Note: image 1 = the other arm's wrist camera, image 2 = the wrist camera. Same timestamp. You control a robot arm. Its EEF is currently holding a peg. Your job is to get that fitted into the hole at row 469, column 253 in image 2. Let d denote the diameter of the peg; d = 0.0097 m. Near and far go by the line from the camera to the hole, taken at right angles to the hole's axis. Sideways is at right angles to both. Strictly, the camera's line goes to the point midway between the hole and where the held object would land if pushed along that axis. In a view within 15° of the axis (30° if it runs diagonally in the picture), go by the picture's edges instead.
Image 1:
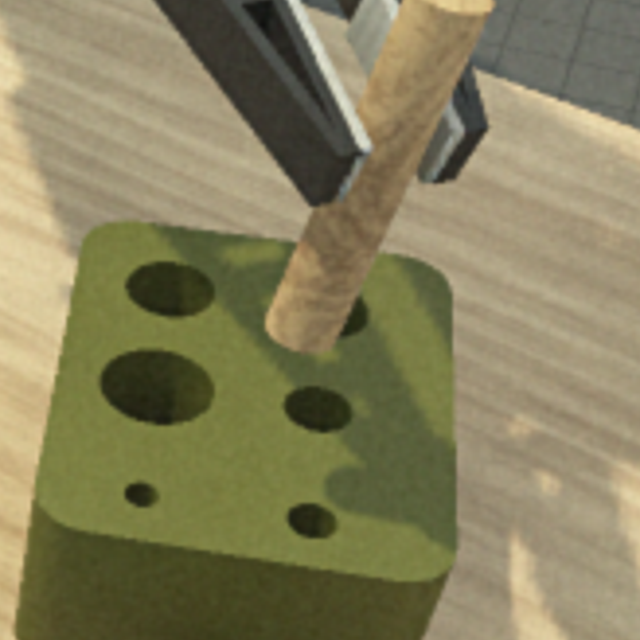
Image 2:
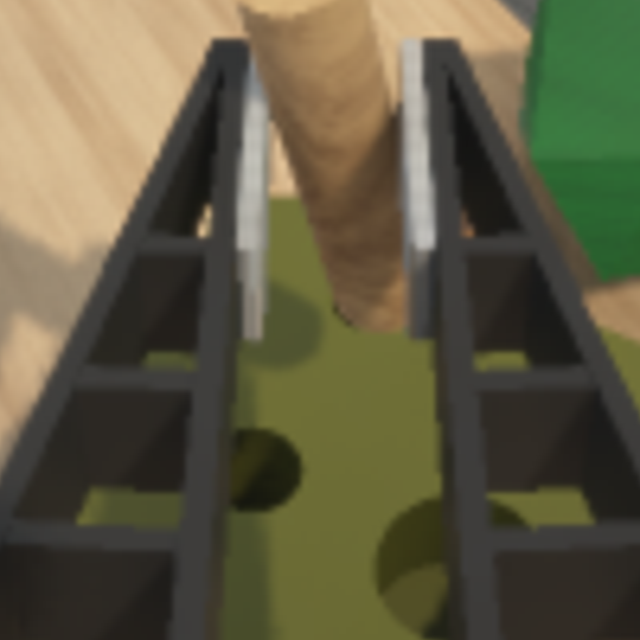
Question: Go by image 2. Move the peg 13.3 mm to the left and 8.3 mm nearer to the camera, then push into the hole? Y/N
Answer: No. Swing the peg's tail end 9 deg to the right, pivoting on its lower end. Then make that move, and guide it straight in.
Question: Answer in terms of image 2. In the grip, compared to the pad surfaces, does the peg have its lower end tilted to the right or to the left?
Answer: right
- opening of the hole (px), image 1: [317, 409]
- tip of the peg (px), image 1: [300, 331]
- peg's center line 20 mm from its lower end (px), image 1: [355, 207]
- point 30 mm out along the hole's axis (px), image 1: [365, 247]
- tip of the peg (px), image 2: [384, 288]
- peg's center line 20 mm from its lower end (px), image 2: [352, 179]
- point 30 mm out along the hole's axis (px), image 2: [240, 344]
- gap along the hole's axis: 25.2 mm
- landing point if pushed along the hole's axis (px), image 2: [378, 398]
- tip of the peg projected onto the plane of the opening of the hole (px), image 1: [263, 464]
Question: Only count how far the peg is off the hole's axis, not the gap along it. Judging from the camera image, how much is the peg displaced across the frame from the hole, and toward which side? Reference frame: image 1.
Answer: 5.3 mm toward the left
